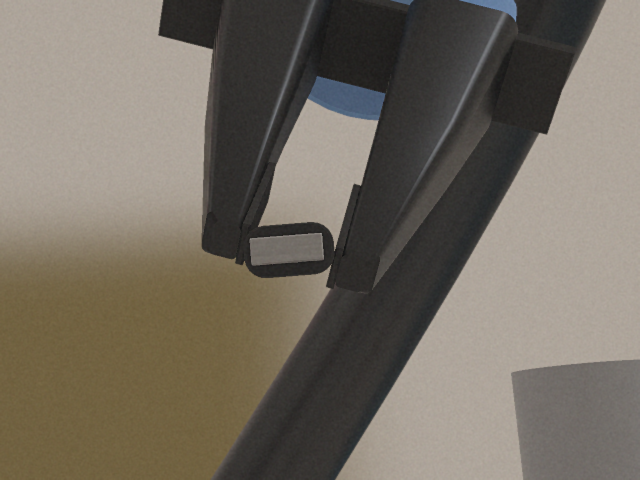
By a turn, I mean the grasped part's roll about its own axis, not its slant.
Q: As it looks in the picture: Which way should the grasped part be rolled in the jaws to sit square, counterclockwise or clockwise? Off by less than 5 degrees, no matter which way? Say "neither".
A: clockwise

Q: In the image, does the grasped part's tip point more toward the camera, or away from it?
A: toward

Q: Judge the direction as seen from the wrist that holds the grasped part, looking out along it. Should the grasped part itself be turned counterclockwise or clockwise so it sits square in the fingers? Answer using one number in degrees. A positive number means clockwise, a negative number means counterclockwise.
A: -19.1

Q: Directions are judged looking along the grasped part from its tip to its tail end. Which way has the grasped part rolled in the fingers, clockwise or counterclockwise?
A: counterclockwise
